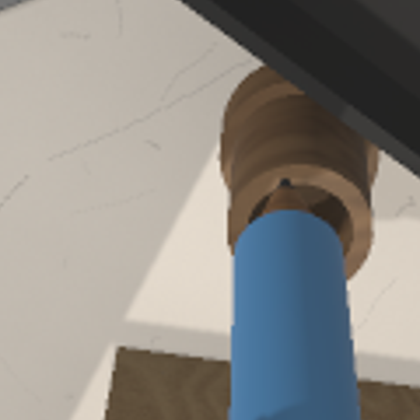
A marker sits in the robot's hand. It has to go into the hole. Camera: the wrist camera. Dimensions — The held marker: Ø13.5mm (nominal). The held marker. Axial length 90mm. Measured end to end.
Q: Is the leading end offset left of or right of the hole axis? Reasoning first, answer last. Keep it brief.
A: Leading end at (285, 183), hole at (300, 233)
Gap along the axis ≈ 1.9 mm
Pushed straight in, it lands at (285, 177)
Its miss has a component of 14.7 px left
Scale that way ≈ 7.29 px/mm
Offset = 14.7 / 7.29 = 2.0 mm
Answer: Left
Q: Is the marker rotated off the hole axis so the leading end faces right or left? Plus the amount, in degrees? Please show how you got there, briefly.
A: Leading end at (285, 183)
50 mm back along its center line: (294, 396)
If it were straight, that would be at (283, 394)
The difference has a component of 10.3 px right
At about 9.46 px/mm, that's 10.3 / 9.46 = 1.1 mm
Its rear end leans asin(1.1 / 50) = 1° that way, so its leading end points left
Answer: 1° left
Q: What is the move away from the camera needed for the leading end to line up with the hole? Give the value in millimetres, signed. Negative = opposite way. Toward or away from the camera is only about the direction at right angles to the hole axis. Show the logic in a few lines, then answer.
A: Leading end at (285, 183), hole at (300, 233)
Gap along the axis ≈ 1.9 mm
Pushed straight in, it lands at (285, 177)
Its miss has a component of 56.3 px towards the camera
Scale that way ≈ 6.67 px/mm
Offset = 56.3 / 6.67 = 8.4 mm
Answer: 8.4
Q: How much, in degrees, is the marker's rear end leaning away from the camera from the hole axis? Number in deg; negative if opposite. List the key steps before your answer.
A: If it were straight, the marker would be seen about 26° from end-on
It's seen about 26° from end-on
Its rear end leans 26 - 26 = 0°
Answer: 0
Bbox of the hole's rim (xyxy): [246, 184, 353, 280]
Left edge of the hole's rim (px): (246, 233)
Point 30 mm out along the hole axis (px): (301, 350)
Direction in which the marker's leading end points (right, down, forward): [-0.02, -0.63, 0.77]
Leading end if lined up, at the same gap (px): (300, 239)
